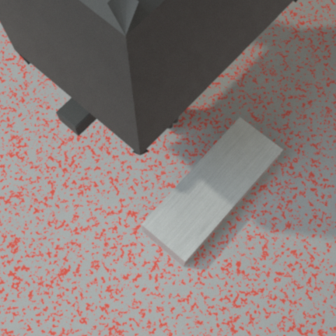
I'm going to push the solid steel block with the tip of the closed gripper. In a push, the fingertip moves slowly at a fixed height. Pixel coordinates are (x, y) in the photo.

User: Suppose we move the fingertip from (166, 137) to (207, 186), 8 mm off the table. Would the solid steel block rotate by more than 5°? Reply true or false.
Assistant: false
